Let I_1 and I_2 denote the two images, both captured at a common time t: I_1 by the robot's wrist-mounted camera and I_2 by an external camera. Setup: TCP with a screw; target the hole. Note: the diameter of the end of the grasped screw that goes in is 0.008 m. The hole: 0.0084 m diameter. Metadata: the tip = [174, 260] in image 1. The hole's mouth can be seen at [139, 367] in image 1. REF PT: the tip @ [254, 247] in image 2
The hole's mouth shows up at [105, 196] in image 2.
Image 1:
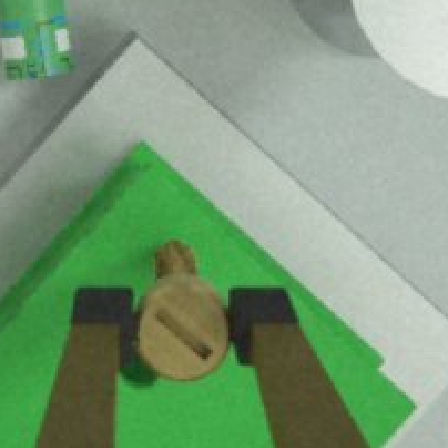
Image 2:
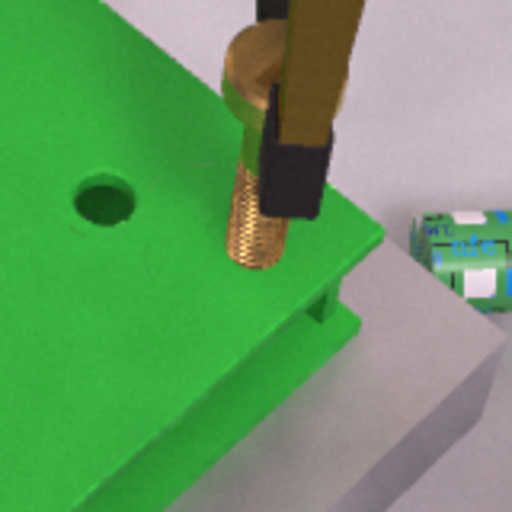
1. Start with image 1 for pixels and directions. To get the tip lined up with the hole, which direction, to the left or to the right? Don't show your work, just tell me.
Left
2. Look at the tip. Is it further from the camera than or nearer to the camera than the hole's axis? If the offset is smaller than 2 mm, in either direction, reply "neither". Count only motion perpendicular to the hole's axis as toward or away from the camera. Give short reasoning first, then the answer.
Image 1: tip at [174, 260], hole at [139, 367]
Image 2: tip at [254, 247], hole at [105, 196]
Let g be the gap along the axis, d the offset away from image 1's camera, and s the offset to the right in image 1
s ≈ 10.2 mm
In image 1 it looks -17.6 mm out along the axis: 0.36 g + 0.93 d - 0.06 s = -17.6
In image 2 it looks -4.3 mm out along the axis: 0.56 g - 0.2 d - 0.8 s = -4.3
Solving: g = 0.3 mm, d = -18.4 mm
Answer: Nearer
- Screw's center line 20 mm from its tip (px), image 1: [178, 295]
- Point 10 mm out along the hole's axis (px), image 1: [142, 389]
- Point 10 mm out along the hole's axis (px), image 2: [110, 153]
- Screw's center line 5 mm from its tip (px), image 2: [258, 225]
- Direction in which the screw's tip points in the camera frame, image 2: [-0.04, 0.68, 0.73]
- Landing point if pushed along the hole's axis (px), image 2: [253, 248]
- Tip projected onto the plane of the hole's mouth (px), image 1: [174, 260]
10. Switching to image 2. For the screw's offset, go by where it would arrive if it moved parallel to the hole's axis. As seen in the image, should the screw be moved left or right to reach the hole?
Left
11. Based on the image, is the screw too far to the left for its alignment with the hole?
No
